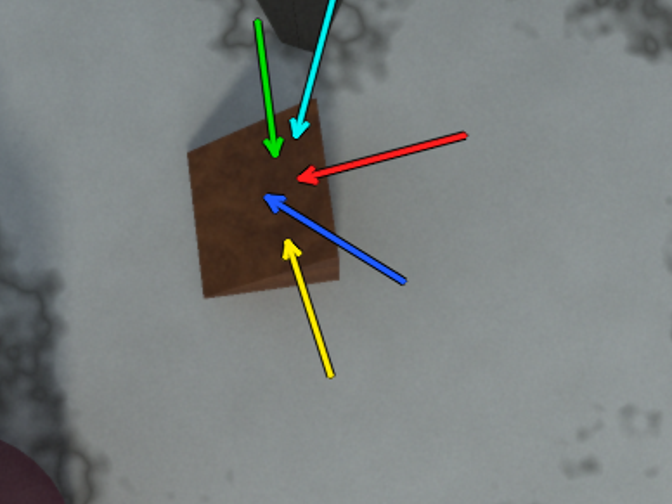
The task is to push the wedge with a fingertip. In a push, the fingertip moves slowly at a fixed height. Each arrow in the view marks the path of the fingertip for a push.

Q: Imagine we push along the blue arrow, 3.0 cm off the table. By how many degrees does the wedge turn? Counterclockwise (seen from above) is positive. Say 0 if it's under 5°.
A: -32
